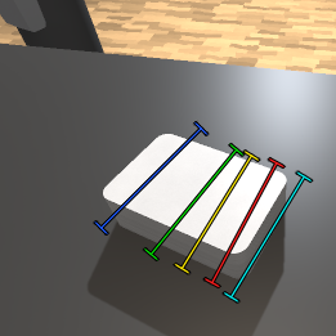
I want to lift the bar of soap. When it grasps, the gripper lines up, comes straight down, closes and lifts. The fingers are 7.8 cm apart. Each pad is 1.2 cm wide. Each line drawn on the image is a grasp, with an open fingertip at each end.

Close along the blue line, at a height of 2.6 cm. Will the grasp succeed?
No.
